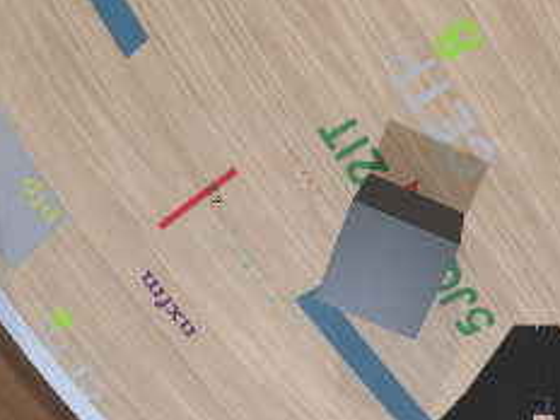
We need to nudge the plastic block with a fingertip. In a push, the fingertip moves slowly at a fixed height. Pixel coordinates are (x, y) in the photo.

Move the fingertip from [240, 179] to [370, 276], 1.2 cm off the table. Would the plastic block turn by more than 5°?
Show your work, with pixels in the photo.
In the photo, it goes mostly right.
The center of mass is at [391, 255].
The push's line passes below the center of mass.
Pushing right, below the center of mass, turns it counterclockwise.
Answer: Yes
